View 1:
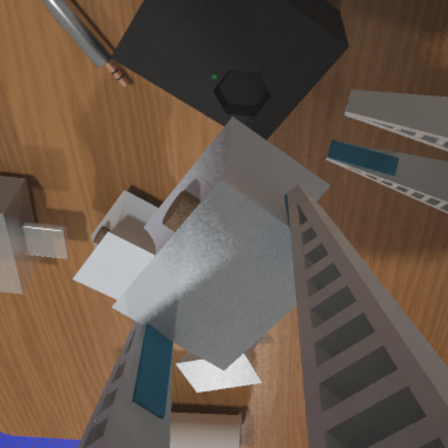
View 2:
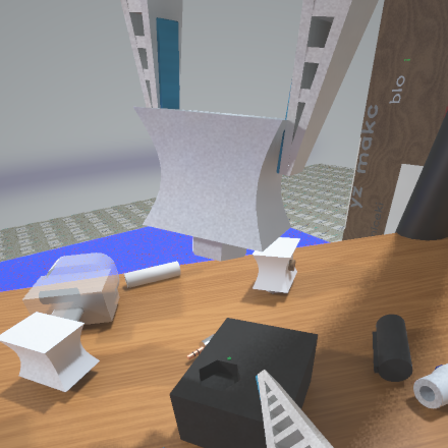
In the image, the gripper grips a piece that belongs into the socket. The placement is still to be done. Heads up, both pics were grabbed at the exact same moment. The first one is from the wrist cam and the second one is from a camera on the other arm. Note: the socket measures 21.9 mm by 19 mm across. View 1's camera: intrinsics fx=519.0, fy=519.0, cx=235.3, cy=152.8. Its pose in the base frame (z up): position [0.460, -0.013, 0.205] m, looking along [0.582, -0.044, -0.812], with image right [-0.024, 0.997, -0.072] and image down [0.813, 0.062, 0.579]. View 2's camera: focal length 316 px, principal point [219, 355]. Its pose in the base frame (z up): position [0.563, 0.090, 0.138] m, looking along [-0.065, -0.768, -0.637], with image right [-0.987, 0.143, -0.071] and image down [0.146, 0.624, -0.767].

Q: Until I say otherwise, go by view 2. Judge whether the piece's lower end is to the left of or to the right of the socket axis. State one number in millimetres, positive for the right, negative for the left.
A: 4.0
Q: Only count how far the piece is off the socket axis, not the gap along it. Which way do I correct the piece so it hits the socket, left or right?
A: left
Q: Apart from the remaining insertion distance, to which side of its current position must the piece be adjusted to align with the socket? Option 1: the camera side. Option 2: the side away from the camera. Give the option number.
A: 2
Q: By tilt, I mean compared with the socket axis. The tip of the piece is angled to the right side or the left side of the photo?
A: It is angled to the left side.
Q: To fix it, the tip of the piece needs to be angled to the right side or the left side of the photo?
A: It needs to be angled to the right side.
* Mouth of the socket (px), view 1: [242, 93]
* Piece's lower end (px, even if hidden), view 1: [235, 190]
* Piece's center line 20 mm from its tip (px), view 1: [229, 233]
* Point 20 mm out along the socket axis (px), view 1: [238, 122]
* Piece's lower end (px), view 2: [218, 250]
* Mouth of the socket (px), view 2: [219, 374]
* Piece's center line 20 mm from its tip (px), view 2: [222, 187]
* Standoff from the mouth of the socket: 61.0 mm
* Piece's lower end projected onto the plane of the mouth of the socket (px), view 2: [227, 376]
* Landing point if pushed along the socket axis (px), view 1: [247, 84]
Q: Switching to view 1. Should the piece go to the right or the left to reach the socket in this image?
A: The left
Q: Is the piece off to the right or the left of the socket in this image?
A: The right
